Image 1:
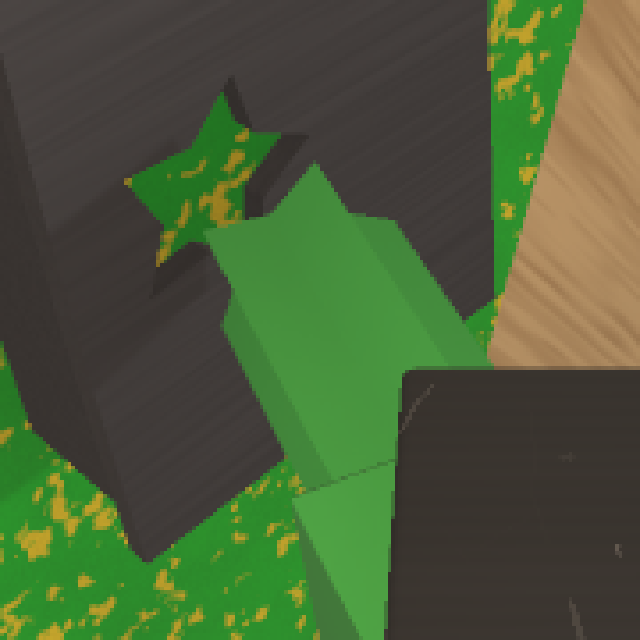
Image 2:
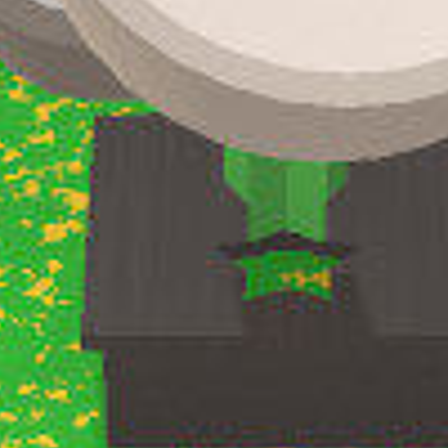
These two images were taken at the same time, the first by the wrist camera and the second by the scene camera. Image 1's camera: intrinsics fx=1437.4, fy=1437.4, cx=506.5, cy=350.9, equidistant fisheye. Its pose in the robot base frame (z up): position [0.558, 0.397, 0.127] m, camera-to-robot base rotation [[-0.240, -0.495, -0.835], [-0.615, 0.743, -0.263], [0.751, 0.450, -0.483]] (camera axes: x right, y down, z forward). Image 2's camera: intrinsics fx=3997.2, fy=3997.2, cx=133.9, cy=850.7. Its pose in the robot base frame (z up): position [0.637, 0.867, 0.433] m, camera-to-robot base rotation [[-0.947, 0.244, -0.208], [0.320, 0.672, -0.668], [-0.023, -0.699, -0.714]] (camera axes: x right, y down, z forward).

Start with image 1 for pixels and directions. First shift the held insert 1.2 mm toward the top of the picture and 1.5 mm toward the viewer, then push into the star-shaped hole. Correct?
No. That move goes the wrong way. Tilt the held insert's rear end 18° toward the top of the picture and 13° away from the viewer, pivoting on its leading end. Shift the held insert 1.2 mm toward the top of the picture and 1.5 mm away from the viewer. Then slide it straight in.
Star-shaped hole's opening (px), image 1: (217, 191)
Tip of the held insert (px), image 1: (294, 252)
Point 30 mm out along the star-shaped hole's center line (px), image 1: (425, 318)
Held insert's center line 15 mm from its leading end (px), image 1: (351, 349)
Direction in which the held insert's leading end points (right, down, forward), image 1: [-0.44, -0.63, 0.64]
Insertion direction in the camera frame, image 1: [-0.75, -0.45, 0.48]
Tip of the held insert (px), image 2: (285, 198)
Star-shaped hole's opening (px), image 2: (287, 261)
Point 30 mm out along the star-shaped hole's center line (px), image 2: (288, 111)
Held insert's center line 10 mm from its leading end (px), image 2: (286, 165)
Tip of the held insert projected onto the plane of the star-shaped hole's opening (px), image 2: (284, 267)
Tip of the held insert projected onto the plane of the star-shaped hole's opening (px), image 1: (203, 196)
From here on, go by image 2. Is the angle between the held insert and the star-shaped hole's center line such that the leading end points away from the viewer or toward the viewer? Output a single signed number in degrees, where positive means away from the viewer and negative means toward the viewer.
22
